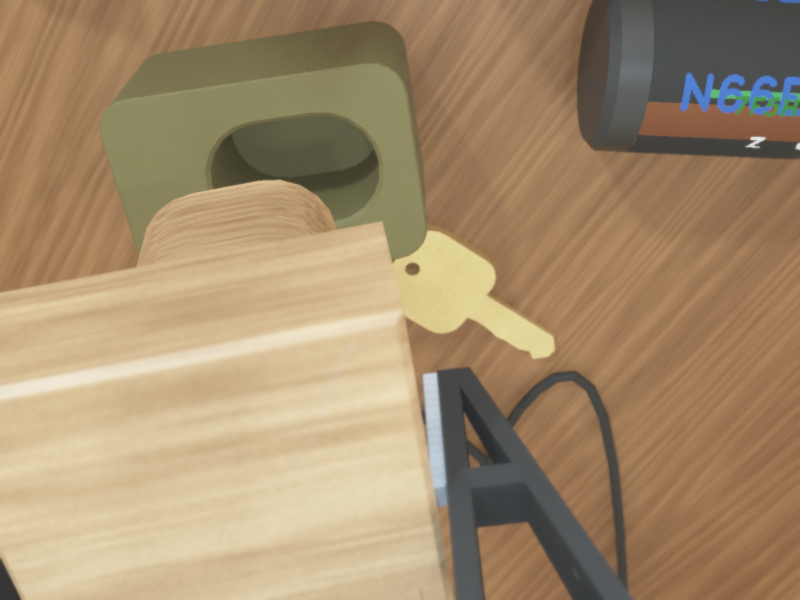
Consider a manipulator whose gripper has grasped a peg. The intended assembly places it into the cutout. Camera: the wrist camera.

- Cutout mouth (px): (294,175)
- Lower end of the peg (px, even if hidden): (241,244)
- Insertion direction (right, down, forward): [0.00, -0.51, 0.86]
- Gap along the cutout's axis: 30.2 mm
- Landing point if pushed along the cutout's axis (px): (261,180)
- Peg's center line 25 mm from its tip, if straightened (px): (220,313)
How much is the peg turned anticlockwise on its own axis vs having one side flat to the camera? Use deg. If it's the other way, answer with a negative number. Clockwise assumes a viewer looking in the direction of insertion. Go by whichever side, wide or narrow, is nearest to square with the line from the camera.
16
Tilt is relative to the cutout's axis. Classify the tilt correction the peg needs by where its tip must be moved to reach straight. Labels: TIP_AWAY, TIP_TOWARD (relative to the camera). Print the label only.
TIP_TOWARD
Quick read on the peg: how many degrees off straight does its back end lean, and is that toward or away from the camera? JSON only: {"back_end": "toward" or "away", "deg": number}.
{"back_end": "toward", "deg": 3}
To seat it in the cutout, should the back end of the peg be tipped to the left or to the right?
left
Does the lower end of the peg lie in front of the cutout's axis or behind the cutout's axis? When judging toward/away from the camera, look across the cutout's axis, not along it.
Behind
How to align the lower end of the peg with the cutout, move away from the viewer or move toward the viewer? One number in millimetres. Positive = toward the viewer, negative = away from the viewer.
3.2
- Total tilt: 7 deg
